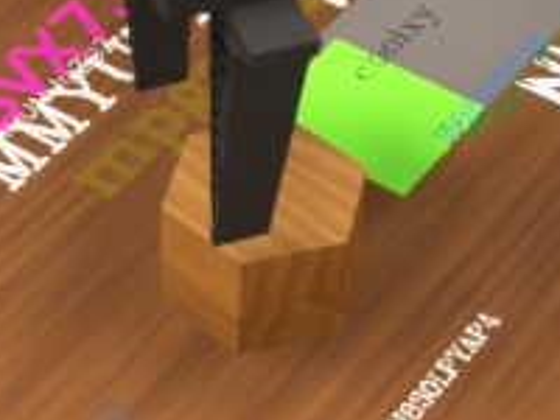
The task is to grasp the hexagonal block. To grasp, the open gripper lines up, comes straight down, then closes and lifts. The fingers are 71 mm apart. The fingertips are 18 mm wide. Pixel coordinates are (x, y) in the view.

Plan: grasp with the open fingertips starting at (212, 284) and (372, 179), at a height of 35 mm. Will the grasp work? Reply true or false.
true
